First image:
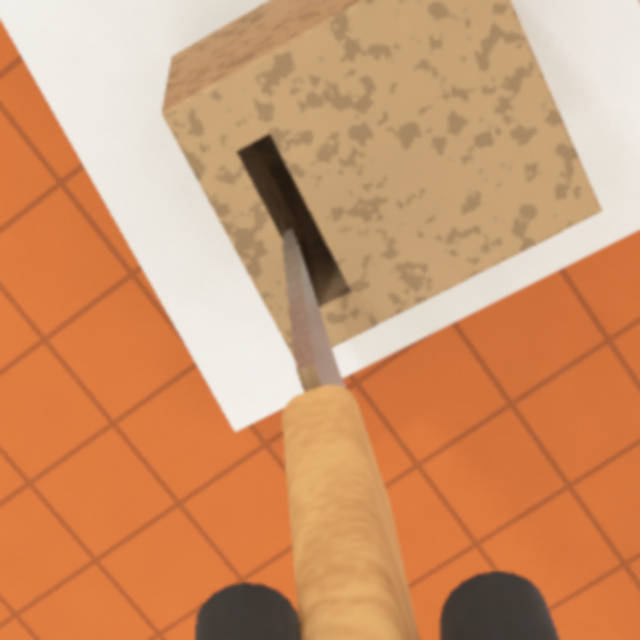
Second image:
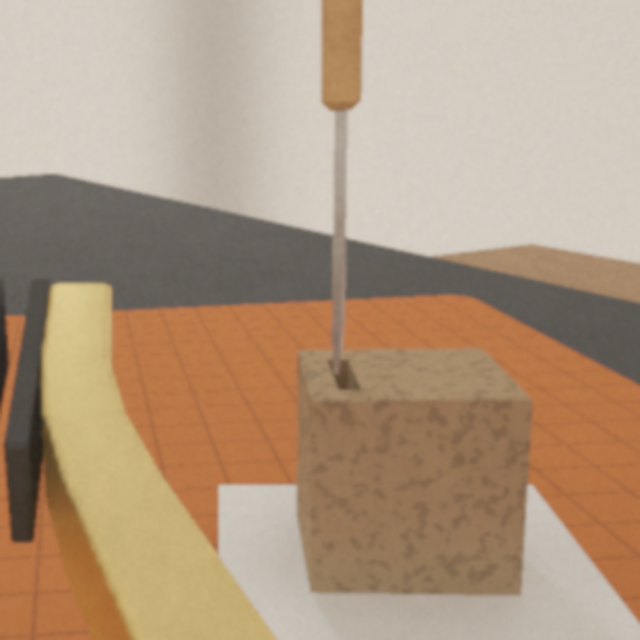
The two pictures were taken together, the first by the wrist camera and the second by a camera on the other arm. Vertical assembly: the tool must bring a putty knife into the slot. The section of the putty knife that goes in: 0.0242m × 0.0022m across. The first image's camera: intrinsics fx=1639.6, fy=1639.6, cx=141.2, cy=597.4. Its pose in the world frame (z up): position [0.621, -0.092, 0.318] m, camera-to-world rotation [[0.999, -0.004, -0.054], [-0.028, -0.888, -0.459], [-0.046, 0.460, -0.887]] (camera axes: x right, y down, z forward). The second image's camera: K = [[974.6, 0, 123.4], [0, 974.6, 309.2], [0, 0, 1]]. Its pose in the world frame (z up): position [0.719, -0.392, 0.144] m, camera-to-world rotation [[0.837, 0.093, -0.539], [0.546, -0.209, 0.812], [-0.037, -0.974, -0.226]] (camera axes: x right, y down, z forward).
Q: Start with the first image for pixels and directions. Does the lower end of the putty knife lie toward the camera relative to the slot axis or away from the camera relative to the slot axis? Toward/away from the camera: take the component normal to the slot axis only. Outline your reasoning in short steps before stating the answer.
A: The first image: leading end at [312, 303], slot at [294, 222]
The second image: leading end at [338, 360], slot at [343, 373]
Let g be the gap along the axis, d the offset away from the first image's camera, and s the offset to the right in the first image
s ≈ 0.8 mm
In the first image it looks 12.3 mm out along the axis: 0.25 g + 0.97 d - 0.01 s = 12.3
In the second image it looks 3.4 mm out along the axis: 0.96 g - 0.28 d - 0.06 s = 3.4
Solving: g = 6.8 mm, d = 10.9 mm
Answer: Away
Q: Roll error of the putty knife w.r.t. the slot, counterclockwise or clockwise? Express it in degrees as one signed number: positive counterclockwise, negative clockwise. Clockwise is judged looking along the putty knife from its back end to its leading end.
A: -9
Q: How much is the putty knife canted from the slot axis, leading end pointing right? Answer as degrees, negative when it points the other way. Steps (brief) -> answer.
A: Leading end at [312, 303]
50 mm back along its center line: [330, 423]
If it were straight, that would be at [330, 423]
The difference has a component of 0.0 px left
At about 8.04 px/mm, that's 0.0 / 8.04 = 0.0 mm
Its back end leans asin(0.0 / 50) = 0° that way
Answer: 0
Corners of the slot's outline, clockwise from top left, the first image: [235, 151], [269, 132], [351, 291], [318, 308]
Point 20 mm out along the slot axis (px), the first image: [299, 258]
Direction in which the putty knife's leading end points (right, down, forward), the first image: [0.05, -0.46, 0.89]
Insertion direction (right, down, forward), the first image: [0.05, -0.46, 0.89]
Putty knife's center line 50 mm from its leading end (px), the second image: [340, 158]
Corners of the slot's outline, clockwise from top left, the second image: [326, 359], [347, 359], [362, 390], [338, 390]
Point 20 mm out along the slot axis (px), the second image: [344, 299]
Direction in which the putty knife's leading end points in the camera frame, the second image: [0.04, 0.97, 0.23]
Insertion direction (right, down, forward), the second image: [0.04, 0.97, 0.23]
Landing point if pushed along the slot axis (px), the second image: [337, 386]
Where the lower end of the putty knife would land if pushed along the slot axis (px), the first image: [310, 290]
